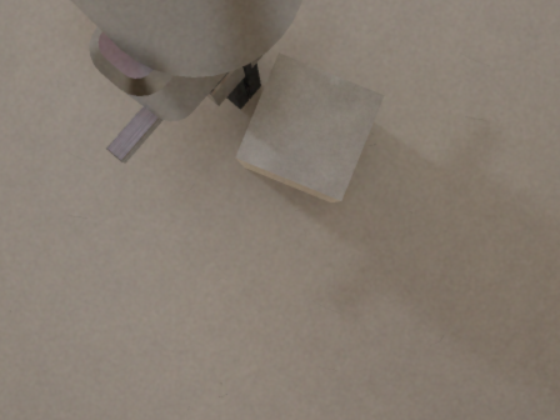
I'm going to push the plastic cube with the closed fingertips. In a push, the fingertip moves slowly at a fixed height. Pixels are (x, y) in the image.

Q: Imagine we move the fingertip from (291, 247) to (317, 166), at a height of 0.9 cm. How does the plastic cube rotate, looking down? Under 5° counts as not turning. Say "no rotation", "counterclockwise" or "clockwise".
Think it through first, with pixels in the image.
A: In the image, it goes mostly up.
The center of mass is at (307, 134). Projected to the push's height, it's at (305, 139).
The push's line passes right of the center of mass.
Pushing up, right of the center of mass, turns it counterclockwise.
Answer: counterclockwise
